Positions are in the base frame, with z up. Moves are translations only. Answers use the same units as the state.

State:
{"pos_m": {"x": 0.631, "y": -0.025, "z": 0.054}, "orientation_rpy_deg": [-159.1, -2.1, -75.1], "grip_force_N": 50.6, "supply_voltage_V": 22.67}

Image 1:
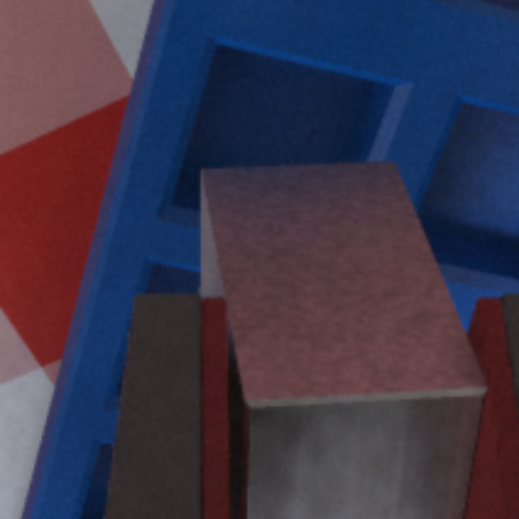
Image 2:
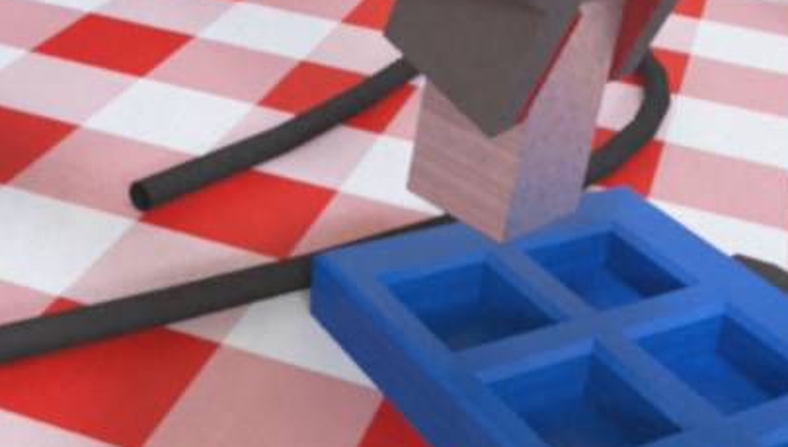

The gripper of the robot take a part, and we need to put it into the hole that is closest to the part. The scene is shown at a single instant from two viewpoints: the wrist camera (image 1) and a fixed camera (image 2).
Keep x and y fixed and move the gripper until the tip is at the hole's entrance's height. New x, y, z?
{"x": 0.631, "y": -0.025, "z": 0.036}

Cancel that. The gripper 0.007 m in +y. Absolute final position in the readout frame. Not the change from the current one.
{"x": 0.631, "y": -0.018, "z": 0.054}
